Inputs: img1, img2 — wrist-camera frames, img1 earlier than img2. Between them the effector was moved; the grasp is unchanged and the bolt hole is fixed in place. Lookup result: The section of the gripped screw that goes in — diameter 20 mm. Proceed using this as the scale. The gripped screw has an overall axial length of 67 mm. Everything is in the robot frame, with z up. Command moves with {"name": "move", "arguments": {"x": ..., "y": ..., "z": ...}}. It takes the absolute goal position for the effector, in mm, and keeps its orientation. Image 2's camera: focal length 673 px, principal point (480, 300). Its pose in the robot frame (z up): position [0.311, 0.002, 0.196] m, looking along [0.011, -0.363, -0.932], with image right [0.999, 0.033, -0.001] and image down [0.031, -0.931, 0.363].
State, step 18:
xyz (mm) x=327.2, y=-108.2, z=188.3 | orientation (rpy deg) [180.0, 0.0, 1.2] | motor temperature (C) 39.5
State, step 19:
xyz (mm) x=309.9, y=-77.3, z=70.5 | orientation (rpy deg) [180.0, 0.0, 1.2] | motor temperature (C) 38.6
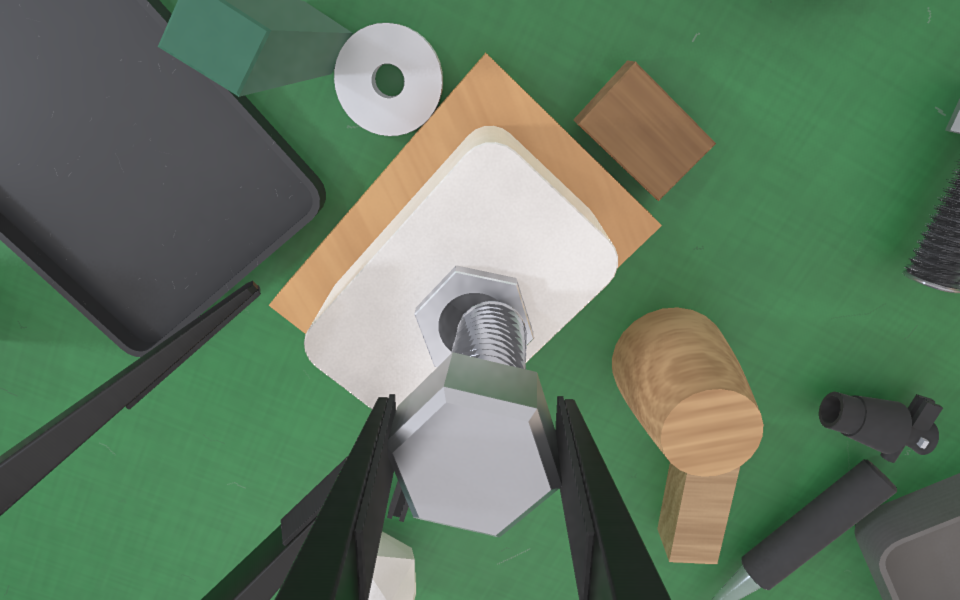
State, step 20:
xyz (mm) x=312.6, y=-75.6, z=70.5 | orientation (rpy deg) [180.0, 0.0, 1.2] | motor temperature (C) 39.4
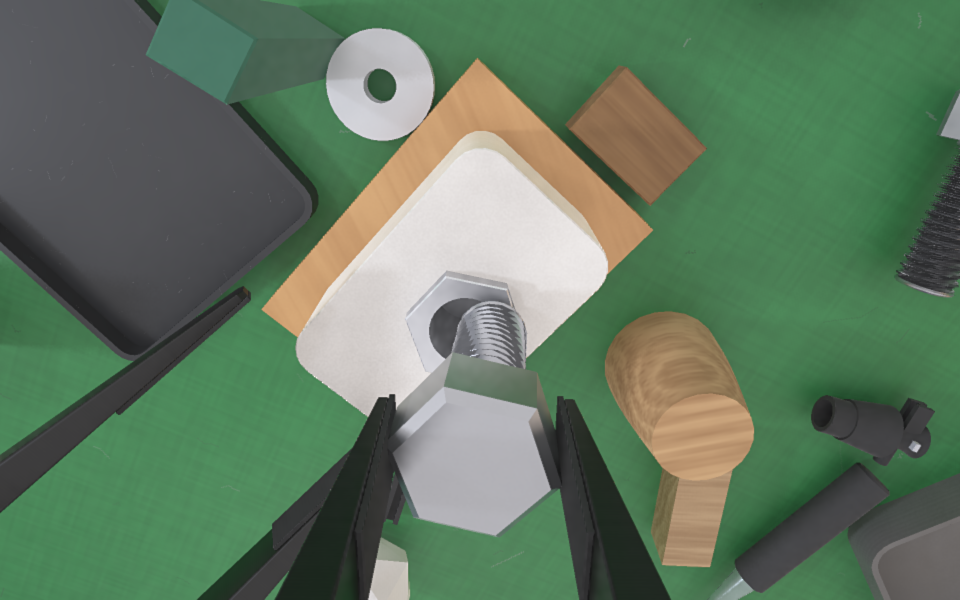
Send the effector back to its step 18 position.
{"name": "move", "arguments": {"x": 327.2, "y": -108.2, "z": 188.3}}
